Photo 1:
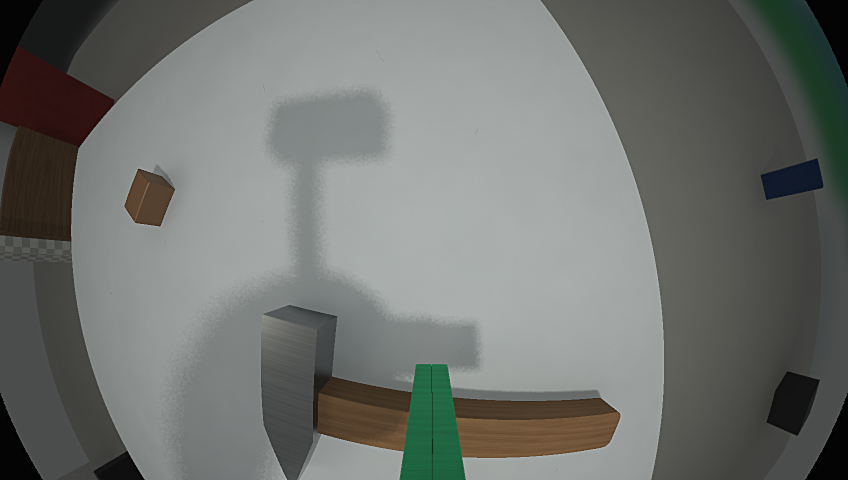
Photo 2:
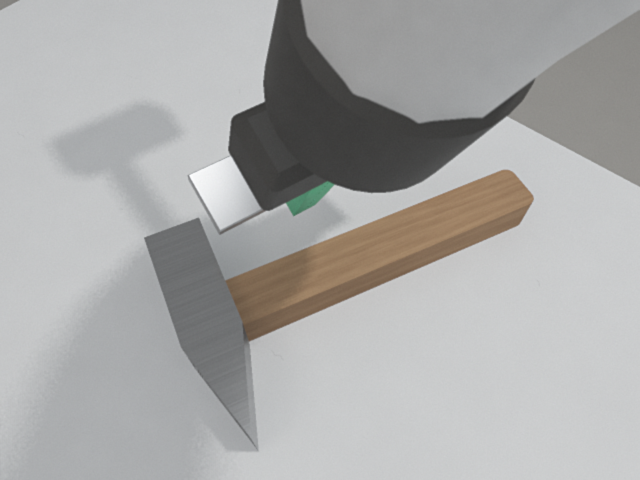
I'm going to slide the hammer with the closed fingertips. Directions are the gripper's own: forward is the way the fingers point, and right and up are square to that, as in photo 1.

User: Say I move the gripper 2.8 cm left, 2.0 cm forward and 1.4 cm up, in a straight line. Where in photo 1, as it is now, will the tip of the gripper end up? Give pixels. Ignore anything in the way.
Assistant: (373, 318)

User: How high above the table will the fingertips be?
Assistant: 1.2 cm

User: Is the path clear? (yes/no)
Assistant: yes

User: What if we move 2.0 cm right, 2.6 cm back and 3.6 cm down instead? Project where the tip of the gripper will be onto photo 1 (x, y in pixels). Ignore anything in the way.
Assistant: (471, 453)

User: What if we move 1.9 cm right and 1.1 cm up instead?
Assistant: (475, 352)
